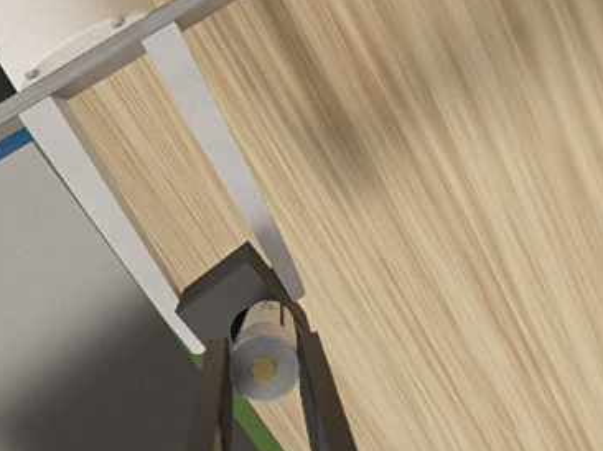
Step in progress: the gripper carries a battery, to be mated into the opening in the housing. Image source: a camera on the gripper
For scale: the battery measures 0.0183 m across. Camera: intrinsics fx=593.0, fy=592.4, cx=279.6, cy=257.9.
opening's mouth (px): (256, 331)
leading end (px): (268, 325)
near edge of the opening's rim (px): (254, 306)
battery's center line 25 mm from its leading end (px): (267, 338)
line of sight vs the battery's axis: 10°
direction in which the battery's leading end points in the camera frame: [0.00, -0.06, 1.00]
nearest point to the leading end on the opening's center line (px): (256, 336)
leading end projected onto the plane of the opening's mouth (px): (268, 320)

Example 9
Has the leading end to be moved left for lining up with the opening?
yes

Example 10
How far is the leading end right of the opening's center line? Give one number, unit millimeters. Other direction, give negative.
4.7

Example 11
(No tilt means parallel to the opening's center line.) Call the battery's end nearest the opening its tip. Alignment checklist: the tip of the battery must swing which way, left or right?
left

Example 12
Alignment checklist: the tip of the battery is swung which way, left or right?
right

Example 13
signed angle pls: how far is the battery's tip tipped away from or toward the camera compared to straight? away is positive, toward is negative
+10°

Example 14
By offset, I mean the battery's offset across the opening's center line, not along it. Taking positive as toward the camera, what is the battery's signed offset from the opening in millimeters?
+4.0 mm
